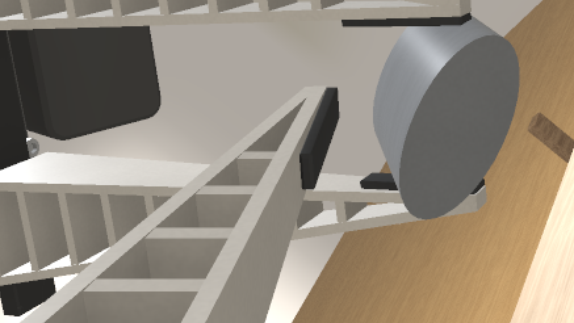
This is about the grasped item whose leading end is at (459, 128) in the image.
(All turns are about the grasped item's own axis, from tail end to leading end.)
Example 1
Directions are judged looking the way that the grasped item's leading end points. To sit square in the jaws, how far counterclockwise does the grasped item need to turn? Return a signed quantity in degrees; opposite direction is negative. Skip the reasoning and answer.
-30

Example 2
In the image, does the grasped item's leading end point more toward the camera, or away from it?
Toward

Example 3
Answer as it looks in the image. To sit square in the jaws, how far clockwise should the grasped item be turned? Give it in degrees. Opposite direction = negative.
-30
